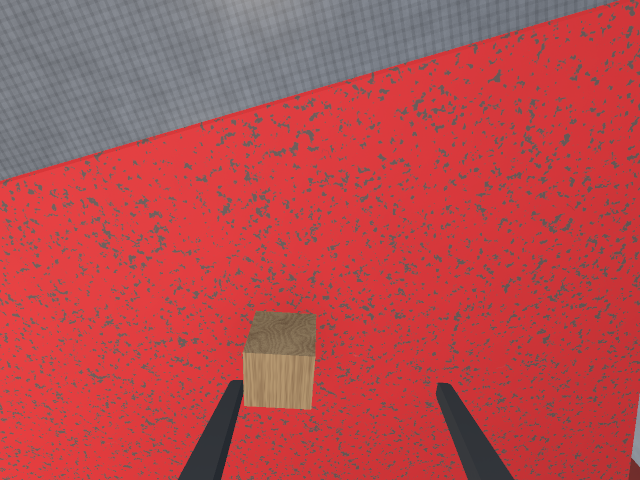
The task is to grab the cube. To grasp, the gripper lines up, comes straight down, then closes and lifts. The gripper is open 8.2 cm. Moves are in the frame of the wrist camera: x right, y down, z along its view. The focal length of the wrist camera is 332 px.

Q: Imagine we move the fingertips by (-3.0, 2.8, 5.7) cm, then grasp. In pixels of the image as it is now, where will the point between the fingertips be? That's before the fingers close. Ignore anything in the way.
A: (283, 390)

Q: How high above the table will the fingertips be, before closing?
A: 4.8 cm

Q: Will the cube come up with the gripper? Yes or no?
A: No
